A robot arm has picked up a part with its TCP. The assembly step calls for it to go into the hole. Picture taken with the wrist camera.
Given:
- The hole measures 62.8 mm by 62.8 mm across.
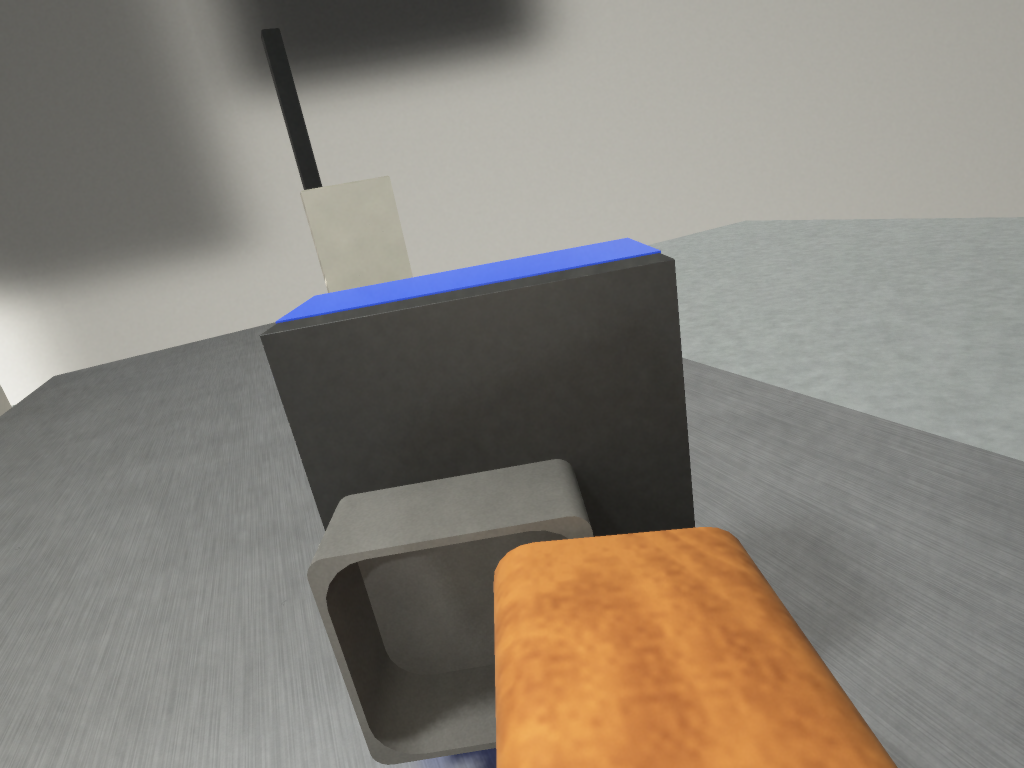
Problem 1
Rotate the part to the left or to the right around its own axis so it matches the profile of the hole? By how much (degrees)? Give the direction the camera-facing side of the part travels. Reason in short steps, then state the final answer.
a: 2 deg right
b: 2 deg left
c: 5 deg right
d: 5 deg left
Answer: Across its leading end, its midline runs from [500, 646] to [739, 624]
Matched to the hole, that would run from [502, 654] to [739, 615]
So it's rolled about 5° to the right
=> d

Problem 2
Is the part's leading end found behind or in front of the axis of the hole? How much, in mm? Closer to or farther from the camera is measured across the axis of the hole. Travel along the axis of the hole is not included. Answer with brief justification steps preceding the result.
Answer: Leading end at [620, 635], hole at [473, 651]
Gap along the axis ≈ 2.4 mm
Pushed straight in, it lands at [618, 627]
Its miss has a component of 4.7 px toward the viewer
Scale that way ≈ 3.21 px/mm
Offset = 4.7 / 3.21 = 1.5 mm
=> In front, 1.5 mm
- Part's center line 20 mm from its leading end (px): [641, 706]
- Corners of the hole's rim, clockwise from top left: [313, 568], [581, 522], [613, 723], [380, 760]
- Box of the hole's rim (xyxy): [313, 522, 613, 760]
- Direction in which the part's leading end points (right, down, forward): [-0.03, -0.34, 0.94]
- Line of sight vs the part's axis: 45 deg
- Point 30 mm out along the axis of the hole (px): [470, 767]
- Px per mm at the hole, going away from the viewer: 3.2
